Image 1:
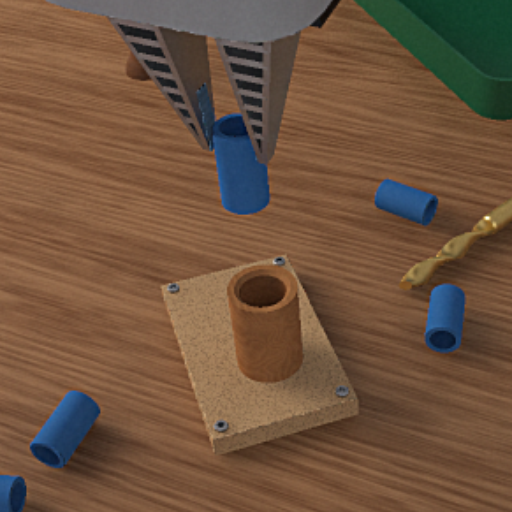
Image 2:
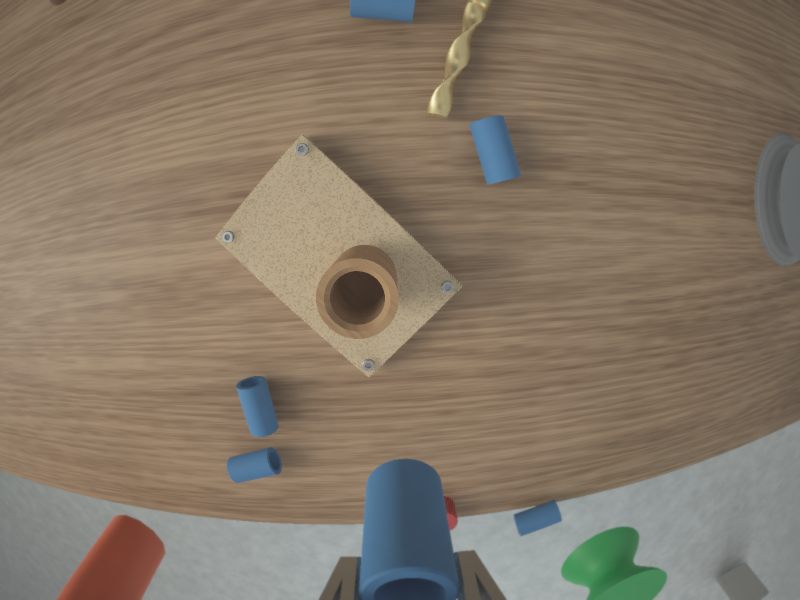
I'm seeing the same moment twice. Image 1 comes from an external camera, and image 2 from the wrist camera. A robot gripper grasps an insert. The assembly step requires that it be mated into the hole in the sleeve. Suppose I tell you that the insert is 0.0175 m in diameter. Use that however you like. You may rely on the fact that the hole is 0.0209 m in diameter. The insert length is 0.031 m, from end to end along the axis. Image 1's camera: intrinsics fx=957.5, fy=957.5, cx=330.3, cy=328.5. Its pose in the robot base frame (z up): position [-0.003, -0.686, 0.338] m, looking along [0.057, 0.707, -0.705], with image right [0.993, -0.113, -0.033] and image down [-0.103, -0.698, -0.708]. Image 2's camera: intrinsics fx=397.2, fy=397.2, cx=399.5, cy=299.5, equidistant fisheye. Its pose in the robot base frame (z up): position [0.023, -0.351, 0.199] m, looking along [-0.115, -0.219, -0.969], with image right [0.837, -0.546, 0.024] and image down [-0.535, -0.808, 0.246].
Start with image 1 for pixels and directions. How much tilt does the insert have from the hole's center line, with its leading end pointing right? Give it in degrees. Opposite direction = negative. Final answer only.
0

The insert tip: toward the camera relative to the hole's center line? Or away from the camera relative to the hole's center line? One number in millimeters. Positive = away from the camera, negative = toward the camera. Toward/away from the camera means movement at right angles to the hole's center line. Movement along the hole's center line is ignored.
-30.8

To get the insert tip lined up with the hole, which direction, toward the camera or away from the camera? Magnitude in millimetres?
30.8 mm away
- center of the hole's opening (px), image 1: [262, 287]
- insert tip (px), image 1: [245, 199]
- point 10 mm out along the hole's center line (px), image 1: [260, 270]
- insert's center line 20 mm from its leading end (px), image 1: [240, 153]
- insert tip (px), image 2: [404, 487]
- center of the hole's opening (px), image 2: [356, 299]
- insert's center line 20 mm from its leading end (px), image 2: [407, 552]
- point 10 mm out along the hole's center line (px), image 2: [354, 306]
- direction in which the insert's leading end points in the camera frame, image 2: [-0.02, -0.25, 0.97]
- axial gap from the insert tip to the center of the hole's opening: 71.3 mm
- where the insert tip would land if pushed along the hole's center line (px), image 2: [398, 365]
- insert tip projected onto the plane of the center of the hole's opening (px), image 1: [262, 338]

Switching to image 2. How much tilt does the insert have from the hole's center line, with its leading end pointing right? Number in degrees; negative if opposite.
0
